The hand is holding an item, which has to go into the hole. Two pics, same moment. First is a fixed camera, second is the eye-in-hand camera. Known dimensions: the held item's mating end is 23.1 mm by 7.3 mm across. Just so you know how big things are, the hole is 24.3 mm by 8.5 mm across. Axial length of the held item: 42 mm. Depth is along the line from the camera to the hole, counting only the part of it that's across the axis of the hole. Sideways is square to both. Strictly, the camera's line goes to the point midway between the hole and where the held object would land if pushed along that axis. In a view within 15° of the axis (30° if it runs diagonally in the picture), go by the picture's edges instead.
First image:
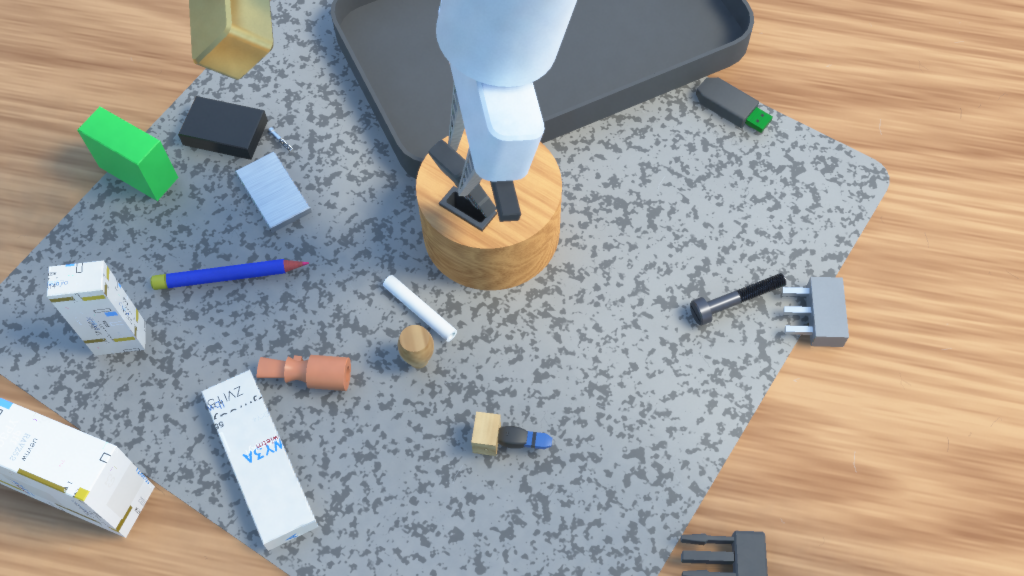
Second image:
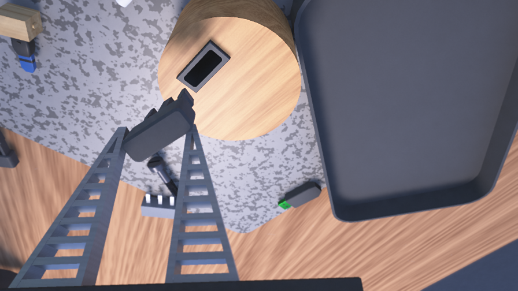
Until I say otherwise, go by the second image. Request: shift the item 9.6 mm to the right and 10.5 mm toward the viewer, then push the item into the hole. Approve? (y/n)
No. Tilt the item's back end 21° away from the viewer, pivoting on its tip. Turn it 16° anticlockwise, as seen from its back end. Then make that move, and guide it straight in.

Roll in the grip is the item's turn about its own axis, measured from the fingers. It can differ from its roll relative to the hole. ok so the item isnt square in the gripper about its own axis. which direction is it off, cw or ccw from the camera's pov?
ccw

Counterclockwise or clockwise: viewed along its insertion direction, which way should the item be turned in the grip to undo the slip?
It should be turned clockwise in the grip.
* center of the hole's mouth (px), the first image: [467, 207]
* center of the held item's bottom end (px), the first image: [480, 202]
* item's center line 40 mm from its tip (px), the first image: [449, 160]
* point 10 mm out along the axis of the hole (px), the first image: [466, 197]
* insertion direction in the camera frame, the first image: [0.02, 0.46, 0.89]
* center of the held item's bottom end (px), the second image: [172, 104]
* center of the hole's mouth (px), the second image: [202, 69]
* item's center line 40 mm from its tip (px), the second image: [157, 134]
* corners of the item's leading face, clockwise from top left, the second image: [150, 110], [185, 87], [194, 99], [159, 121]
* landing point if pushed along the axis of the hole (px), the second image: [180, 79]
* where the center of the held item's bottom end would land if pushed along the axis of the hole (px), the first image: [482, 225]

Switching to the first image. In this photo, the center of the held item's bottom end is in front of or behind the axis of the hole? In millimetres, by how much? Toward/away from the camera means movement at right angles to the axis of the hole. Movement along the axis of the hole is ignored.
in front, 12.3 mm
